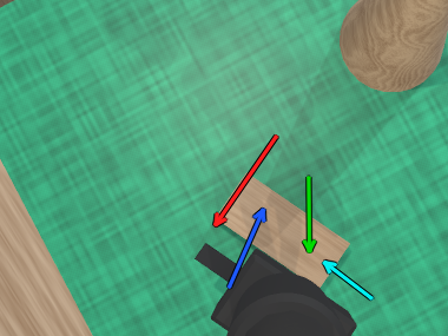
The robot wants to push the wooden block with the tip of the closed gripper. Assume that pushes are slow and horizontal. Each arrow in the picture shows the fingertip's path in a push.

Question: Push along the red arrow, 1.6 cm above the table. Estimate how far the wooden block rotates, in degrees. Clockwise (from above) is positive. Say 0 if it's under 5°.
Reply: -43
